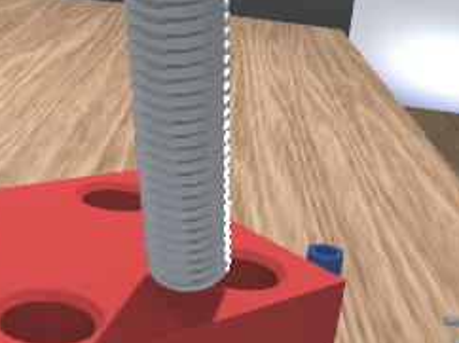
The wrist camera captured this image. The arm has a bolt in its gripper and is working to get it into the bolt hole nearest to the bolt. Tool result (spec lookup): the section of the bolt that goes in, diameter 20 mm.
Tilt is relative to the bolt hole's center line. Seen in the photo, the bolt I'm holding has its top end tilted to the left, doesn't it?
Yes
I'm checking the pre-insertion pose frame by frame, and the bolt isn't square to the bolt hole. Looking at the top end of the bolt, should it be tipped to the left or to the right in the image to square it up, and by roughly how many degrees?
To the right, about 6°
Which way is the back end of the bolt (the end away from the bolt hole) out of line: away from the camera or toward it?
Toward it
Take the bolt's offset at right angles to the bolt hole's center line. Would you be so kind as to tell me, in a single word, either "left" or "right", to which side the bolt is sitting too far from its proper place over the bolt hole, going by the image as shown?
left
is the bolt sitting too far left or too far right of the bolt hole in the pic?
too far left
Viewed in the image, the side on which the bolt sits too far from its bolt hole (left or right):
Left
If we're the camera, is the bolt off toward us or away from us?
toward us
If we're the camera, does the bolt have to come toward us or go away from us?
away from us
